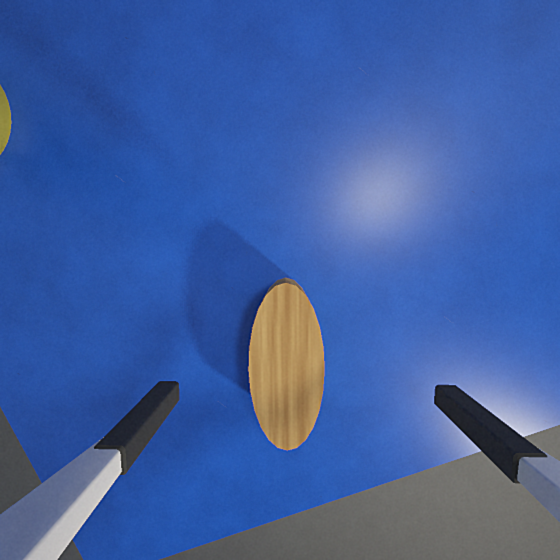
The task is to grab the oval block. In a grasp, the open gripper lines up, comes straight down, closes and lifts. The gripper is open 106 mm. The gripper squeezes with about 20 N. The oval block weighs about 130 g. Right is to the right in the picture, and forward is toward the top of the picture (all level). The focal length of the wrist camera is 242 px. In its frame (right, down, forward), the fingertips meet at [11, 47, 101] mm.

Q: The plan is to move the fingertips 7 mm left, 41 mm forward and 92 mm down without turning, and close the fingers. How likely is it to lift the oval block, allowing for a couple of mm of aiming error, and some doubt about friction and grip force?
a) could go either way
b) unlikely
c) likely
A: b
